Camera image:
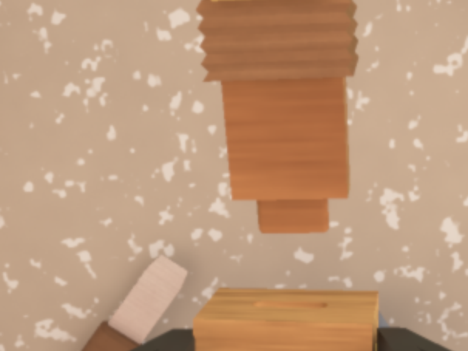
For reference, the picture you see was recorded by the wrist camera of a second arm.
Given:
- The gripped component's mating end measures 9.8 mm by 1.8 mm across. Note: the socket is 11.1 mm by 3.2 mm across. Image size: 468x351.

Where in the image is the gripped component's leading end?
(294, 230)
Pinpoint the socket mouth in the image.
(290, 304)
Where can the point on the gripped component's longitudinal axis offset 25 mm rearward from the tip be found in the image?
(282, 47)
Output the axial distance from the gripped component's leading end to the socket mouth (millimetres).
12.1 mm
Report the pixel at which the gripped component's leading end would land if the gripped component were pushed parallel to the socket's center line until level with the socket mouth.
(295, 315)
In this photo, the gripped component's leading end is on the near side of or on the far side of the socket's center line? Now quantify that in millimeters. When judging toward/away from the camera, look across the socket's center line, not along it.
near side, 5.7 mm
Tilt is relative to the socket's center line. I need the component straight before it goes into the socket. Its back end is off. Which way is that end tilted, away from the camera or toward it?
Toward the camera.
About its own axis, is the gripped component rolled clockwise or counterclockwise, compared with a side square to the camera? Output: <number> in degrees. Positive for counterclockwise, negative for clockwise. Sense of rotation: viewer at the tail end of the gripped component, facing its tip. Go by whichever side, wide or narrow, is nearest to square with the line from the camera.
-8.1
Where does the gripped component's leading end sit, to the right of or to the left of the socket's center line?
right
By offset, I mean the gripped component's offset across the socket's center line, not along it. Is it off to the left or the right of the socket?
right
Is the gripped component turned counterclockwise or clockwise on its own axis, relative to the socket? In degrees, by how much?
counterclockwise, 0.7 degrees
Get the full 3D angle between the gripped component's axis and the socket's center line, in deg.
10.1 degrees
